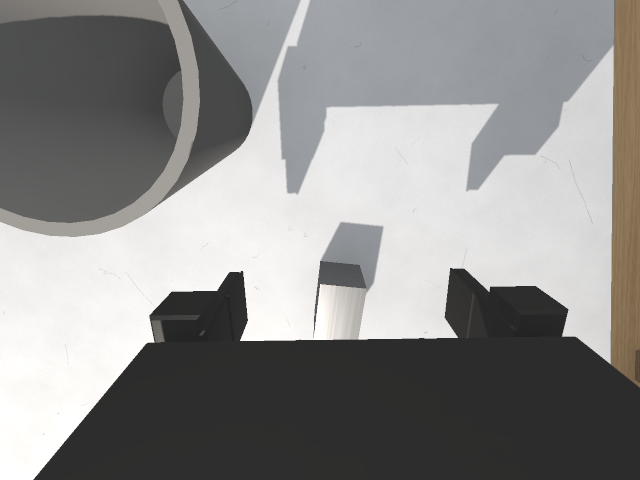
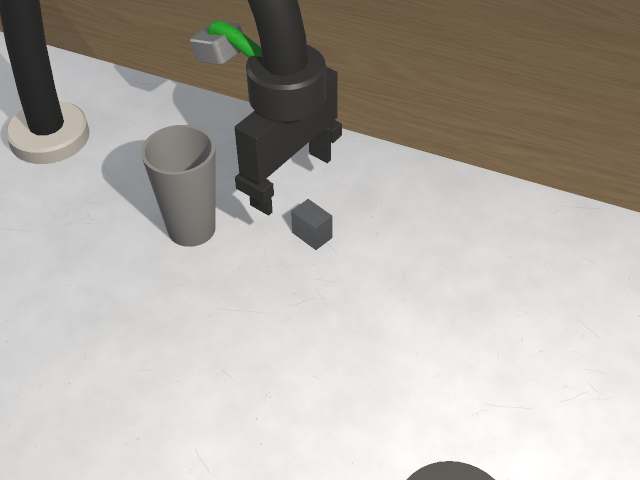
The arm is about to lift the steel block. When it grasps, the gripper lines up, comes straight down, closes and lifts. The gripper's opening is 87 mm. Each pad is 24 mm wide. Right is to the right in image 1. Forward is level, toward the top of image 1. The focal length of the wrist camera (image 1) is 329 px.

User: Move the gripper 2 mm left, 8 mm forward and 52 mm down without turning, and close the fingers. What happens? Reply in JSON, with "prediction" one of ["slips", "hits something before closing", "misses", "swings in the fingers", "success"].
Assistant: {"prediction": "misses"}

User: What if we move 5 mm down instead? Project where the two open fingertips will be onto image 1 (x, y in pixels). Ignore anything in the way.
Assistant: [248, 291] and [443, 288]

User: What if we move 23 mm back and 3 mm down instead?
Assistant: [250, 338] and [438, 336]
